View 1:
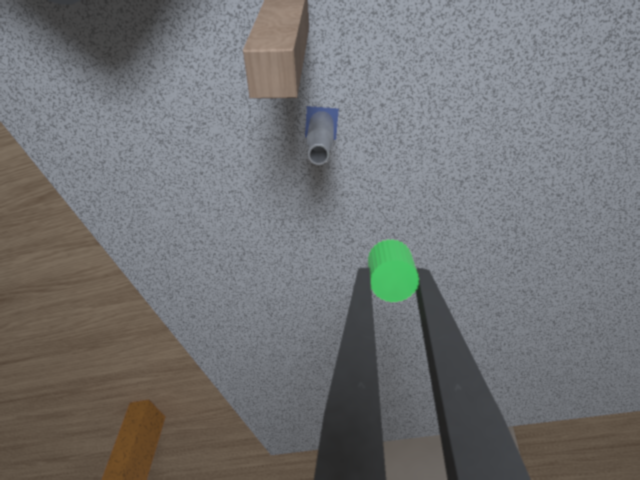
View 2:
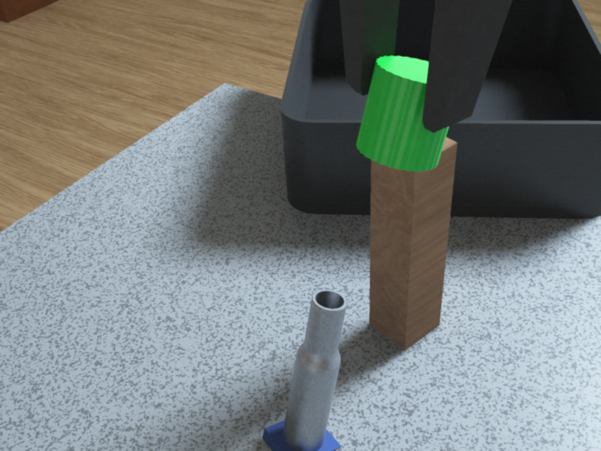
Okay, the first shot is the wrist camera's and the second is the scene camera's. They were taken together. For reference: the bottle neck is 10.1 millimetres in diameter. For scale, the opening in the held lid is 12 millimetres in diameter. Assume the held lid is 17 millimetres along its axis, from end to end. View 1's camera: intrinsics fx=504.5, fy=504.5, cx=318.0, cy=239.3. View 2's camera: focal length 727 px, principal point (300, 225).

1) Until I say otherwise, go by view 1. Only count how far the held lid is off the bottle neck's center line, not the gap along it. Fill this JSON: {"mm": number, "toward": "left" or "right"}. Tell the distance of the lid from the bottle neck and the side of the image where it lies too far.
{"mm": 26.7, "toward": "right"}

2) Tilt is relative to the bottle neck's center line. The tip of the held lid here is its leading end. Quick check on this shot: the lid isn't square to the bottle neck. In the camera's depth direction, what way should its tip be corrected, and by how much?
Toward the camera, 4°

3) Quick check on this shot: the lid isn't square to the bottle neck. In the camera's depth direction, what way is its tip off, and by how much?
Away from the camera, 4°

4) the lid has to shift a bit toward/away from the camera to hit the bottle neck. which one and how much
toward, 22.0 mm

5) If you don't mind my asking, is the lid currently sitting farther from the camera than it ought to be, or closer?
farther

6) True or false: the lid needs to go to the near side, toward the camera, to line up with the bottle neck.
True
